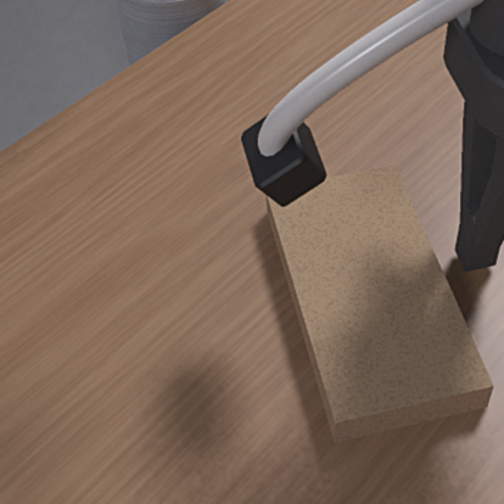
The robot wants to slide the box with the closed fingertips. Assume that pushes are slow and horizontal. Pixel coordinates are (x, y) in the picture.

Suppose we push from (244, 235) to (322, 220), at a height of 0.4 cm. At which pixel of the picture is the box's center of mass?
(368, 289)

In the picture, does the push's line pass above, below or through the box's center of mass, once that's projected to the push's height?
Above it

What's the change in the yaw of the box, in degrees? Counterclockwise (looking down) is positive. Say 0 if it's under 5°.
-20
